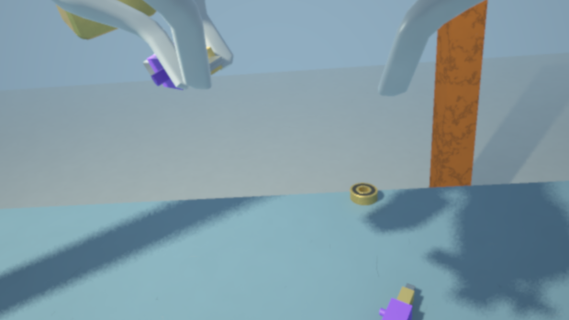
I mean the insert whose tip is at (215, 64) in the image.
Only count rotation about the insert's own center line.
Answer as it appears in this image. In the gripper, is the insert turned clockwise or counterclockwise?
Counterclockwise
